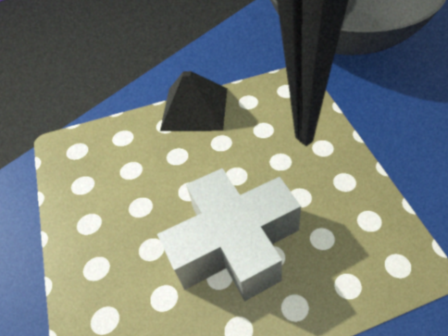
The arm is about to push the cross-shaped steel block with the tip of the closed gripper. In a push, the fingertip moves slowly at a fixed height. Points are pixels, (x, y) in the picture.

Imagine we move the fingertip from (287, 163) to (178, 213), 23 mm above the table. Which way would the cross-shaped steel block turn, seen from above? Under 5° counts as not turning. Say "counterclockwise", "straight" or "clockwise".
counterclockwise
